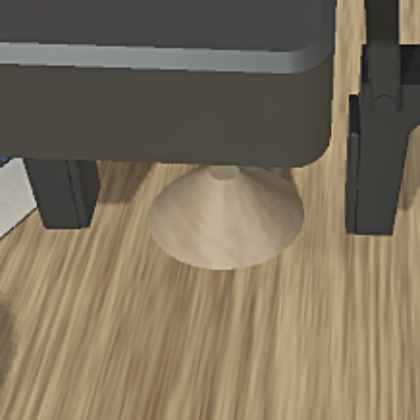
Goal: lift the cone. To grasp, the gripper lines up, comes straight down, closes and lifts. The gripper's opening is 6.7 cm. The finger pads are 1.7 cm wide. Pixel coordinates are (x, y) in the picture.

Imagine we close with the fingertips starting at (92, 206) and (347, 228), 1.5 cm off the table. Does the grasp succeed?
No.
